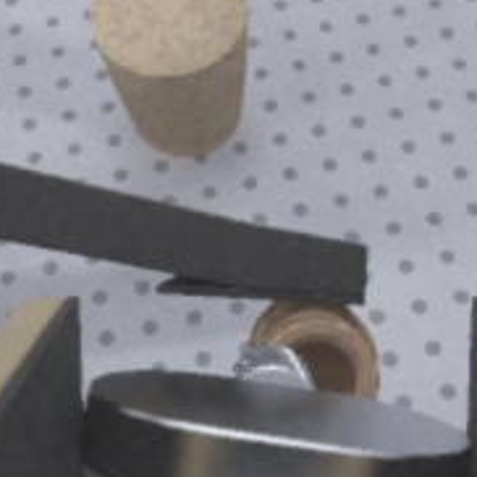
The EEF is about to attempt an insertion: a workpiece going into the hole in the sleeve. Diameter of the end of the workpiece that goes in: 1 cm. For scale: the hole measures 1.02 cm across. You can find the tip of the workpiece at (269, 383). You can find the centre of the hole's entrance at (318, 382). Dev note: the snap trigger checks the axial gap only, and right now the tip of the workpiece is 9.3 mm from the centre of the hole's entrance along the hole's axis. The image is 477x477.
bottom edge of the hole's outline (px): (318, 422)
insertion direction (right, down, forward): [-0.01, 0.05, 1.00]

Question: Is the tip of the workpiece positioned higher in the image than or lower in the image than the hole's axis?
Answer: higher
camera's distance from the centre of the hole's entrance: 12.8 cm
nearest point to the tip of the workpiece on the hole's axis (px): (323, 395)
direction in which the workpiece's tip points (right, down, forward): [-0.02, 0.04, 1.00]
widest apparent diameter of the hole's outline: 80 px
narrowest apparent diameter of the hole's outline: 78 px
